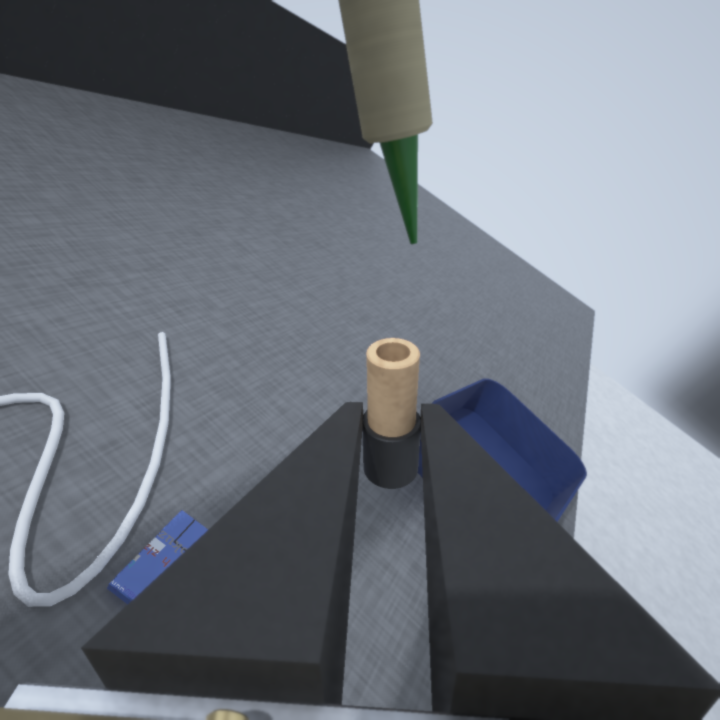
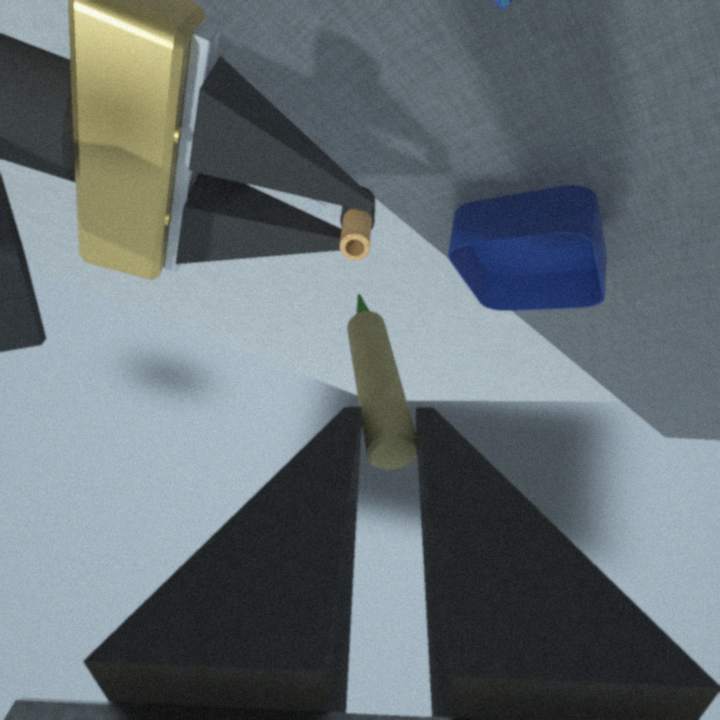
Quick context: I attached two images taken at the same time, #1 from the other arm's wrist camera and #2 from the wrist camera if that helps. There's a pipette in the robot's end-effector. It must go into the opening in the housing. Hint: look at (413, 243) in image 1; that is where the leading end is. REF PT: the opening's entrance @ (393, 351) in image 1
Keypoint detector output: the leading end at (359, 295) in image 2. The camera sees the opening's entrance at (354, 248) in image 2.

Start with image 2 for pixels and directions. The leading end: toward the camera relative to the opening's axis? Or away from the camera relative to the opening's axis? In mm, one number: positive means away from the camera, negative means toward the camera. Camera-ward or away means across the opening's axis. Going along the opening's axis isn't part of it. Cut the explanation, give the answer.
+5.1
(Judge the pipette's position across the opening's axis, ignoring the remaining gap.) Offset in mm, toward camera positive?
-5.1 mm
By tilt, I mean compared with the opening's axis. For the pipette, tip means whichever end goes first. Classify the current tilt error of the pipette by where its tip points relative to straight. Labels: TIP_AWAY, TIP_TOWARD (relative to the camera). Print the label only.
TIP_AWAY
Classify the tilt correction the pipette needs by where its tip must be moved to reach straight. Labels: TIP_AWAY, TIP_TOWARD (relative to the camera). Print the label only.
TIP_TOWARD
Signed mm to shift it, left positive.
3.2 mm
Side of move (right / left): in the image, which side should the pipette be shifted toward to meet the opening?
Left
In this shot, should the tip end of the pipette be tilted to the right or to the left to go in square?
It should be tilted to the right.
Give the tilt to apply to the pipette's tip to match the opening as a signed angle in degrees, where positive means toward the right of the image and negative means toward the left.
+8°
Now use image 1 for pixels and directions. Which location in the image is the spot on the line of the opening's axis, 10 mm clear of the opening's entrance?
(393, 314)
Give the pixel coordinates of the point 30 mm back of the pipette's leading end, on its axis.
(389, 78)
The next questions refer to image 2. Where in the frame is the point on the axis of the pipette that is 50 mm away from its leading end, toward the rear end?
(377, 381)
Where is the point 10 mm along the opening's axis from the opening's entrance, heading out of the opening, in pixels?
(353, 261)
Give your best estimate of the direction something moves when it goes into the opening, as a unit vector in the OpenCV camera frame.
[0.04, -0.71, 0.70]
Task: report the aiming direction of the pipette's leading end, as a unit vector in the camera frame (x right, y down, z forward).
[-0.11, -0.61, 0.78]
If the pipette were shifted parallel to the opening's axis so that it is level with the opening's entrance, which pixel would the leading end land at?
(361, 259)
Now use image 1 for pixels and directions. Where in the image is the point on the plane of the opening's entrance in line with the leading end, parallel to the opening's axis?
(409, 341)
